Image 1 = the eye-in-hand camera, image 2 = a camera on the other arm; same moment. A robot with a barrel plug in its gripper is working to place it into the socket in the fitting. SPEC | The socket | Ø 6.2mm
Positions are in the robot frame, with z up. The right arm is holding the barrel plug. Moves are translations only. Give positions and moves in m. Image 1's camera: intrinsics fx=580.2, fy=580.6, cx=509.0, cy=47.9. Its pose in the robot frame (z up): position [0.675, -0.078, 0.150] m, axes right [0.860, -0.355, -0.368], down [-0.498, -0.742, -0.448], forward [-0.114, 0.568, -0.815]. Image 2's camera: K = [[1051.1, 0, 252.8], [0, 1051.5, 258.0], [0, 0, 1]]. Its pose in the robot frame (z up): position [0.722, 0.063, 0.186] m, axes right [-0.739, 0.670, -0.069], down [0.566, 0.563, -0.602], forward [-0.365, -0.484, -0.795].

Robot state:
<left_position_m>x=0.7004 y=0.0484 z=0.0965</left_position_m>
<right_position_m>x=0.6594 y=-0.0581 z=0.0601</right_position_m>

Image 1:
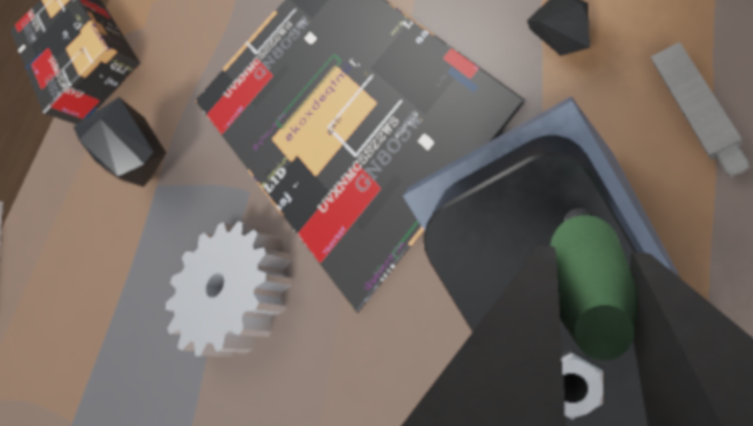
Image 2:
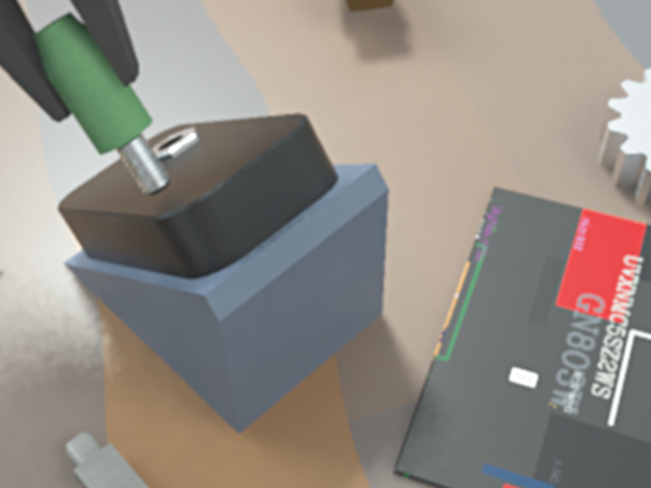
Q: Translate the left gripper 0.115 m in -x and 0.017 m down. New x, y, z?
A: x=0.5854 y=0.0484 z=0.0795
